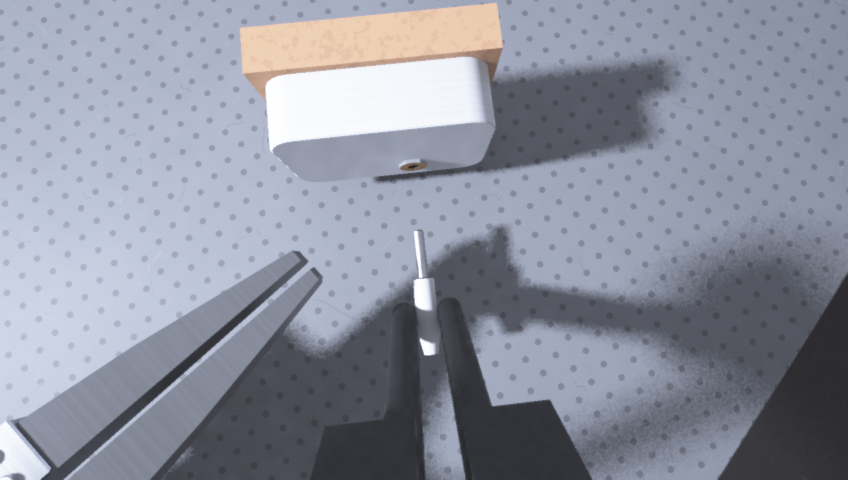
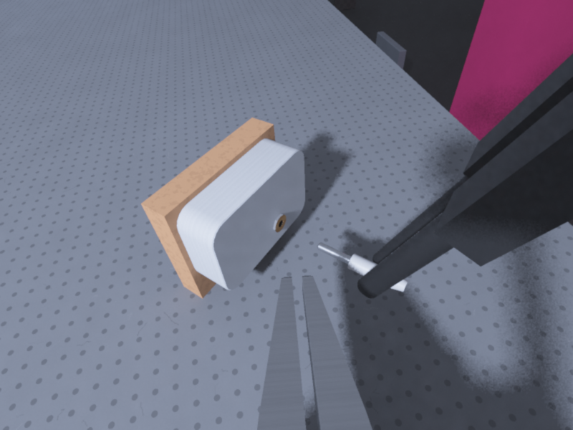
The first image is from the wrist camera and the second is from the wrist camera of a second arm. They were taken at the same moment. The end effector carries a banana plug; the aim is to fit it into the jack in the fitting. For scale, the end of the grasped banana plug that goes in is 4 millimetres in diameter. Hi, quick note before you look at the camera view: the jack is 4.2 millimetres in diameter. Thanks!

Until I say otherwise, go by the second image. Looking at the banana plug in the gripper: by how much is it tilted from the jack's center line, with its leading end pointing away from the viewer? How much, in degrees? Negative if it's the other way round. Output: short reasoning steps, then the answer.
If it were straight, the banana plug would be seen about 72° from end-on
It's seen about 72° from end-on
Its rear end leans 72 - 72 = 0°
=> 0
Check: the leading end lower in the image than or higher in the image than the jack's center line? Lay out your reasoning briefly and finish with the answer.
Leading end at (318, 245), jack at (280, 223)
Gap along the axis ≈ 23.4 mm
Pushed straight in, it lands at (280, 227)
Its miss has a component of 3.6 px toward the bottom of the picture
Scale that way ≈ 1.91 px/mm
Offset = 3.6 / 1.91 = 1.9 mm
=> lower
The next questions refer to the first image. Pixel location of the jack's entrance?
(413, 166)
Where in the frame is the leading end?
(417, 230)
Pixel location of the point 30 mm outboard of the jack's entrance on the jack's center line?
(422, 247)
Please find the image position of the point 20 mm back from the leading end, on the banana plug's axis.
(423, 284)
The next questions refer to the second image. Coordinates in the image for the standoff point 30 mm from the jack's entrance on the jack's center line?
(331, 247)
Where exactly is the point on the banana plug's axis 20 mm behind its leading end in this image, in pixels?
(355, 262)
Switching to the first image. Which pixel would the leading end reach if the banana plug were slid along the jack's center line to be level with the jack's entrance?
(411, 168)
